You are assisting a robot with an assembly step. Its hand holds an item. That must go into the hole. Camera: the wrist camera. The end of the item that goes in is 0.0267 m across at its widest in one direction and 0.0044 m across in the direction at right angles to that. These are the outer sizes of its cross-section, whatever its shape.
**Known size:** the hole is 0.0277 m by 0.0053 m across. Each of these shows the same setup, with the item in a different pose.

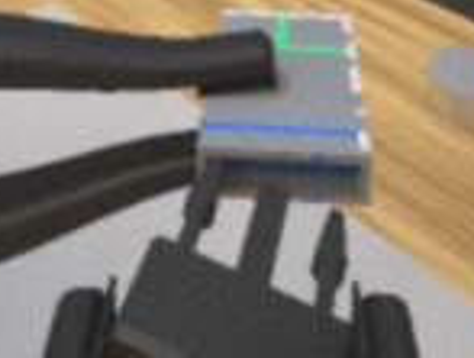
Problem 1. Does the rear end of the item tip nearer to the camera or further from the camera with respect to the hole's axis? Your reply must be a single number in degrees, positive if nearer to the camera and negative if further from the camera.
4
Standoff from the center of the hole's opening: 3.0 mm

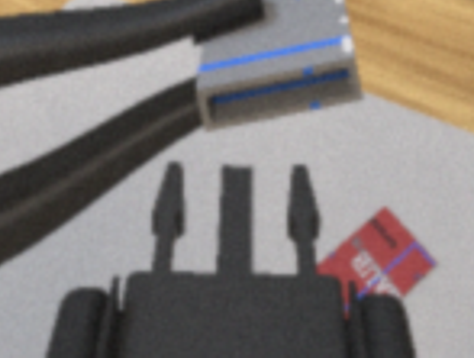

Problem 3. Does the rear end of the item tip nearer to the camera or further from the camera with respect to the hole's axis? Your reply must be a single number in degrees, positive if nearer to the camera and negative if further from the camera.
2
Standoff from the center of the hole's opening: 12.4 mm

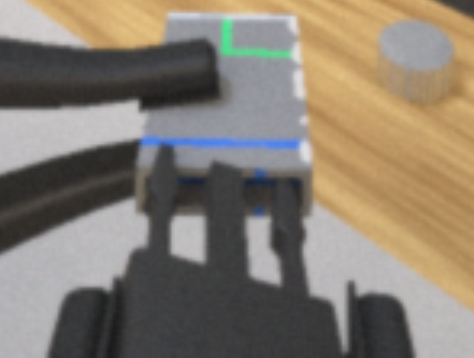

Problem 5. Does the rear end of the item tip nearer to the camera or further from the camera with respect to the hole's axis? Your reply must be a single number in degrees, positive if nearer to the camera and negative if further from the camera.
0
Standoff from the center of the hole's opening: 1.1 mm

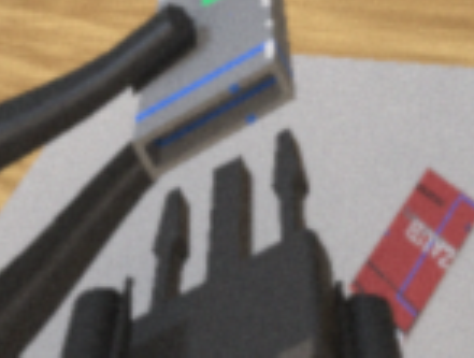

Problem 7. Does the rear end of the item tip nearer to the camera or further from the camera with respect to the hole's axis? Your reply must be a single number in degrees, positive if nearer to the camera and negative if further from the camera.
1
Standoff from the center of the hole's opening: 11.3 mm

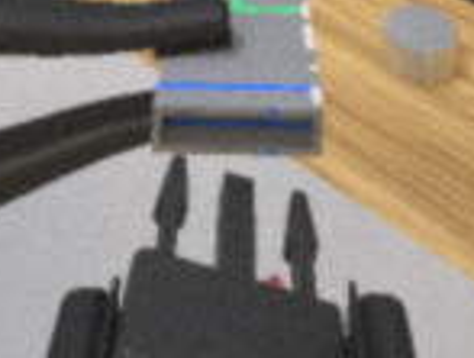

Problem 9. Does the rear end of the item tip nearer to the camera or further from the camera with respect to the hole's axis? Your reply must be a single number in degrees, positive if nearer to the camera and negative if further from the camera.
3
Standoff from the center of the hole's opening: 5.0 mm

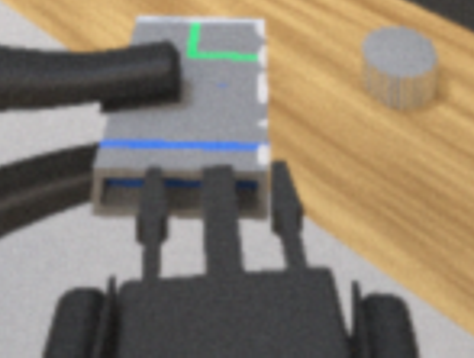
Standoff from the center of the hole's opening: 1.4 mm

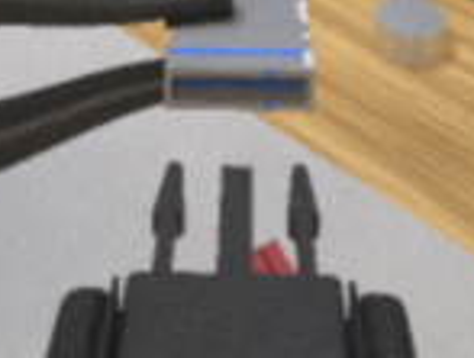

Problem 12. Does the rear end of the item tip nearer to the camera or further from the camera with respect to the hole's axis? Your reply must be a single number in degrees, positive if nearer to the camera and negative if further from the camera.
0
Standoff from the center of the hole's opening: 24.0 mm

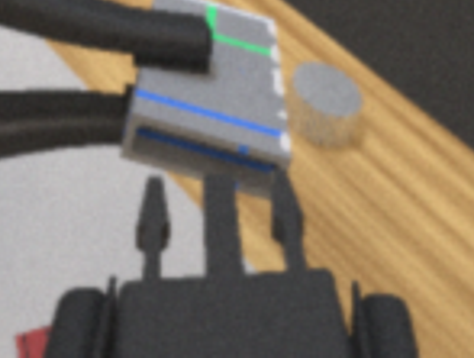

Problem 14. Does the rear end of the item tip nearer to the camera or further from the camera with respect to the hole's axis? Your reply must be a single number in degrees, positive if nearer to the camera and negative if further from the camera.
2
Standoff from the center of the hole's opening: 9.5 mm
